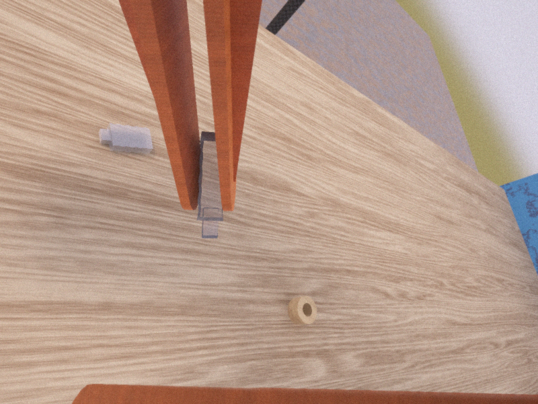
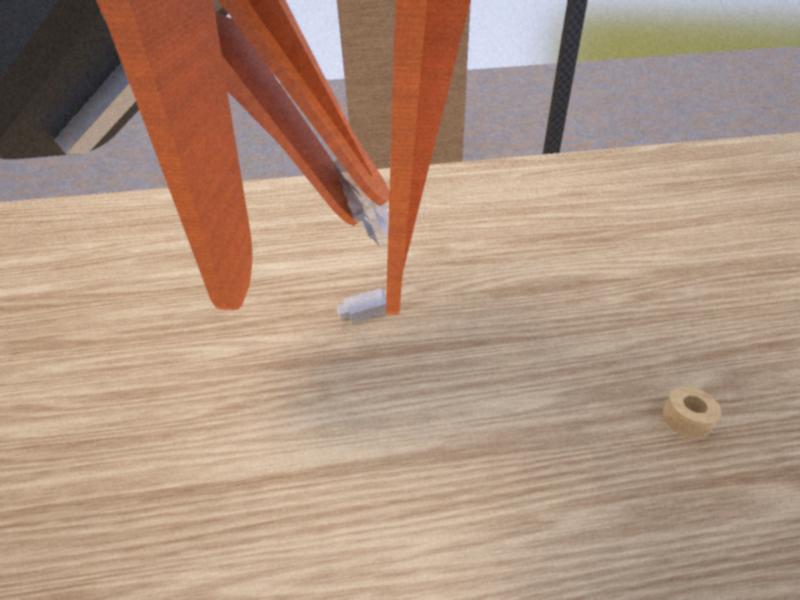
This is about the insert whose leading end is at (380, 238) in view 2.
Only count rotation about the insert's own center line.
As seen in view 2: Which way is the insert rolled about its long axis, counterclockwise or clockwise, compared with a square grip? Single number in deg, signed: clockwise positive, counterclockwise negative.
+7

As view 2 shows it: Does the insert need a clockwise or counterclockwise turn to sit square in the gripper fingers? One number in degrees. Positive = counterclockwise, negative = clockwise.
+7
